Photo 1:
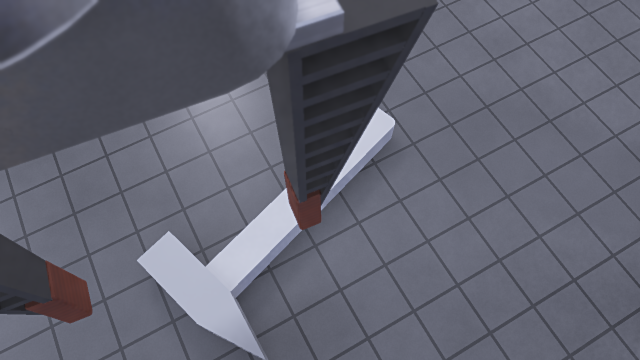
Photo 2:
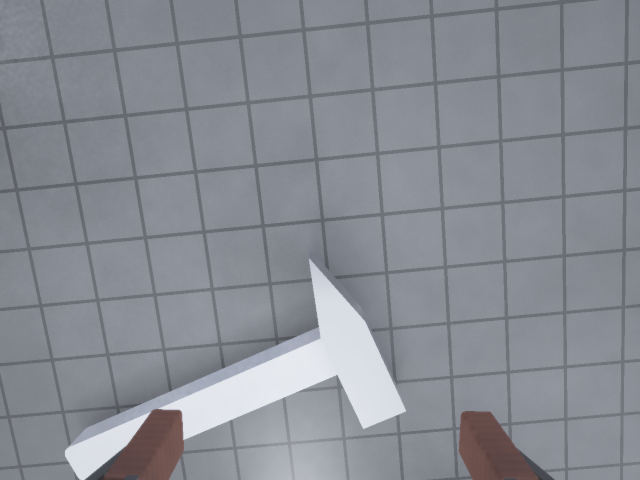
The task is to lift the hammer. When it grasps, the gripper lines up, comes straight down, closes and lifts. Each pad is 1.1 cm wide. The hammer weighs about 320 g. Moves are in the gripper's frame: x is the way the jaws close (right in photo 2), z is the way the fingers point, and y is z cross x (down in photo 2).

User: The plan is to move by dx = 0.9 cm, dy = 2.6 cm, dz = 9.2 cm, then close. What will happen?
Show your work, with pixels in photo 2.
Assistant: Open fingertips: [261, 369] and [417, 370]
Their height above the table: 0.6 cm
Way in: a finger hits the hammer at [257, 368].
Answer: A finger hits the hammer on the way in.

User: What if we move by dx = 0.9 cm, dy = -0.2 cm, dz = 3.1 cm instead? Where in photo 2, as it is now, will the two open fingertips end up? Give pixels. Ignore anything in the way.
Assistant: [234, 375] and [455, 376]

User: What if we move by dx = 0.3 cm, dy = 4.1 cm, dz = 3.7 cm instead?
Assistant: [227, 467] and [431, 468]

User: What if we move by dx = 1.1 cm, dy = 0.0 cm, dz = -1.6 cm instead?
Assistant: [205, 466] and [521, 468]

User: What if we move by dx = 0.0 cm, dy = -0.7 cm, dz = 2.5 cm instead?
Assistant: [206, 368] and [436, 369]
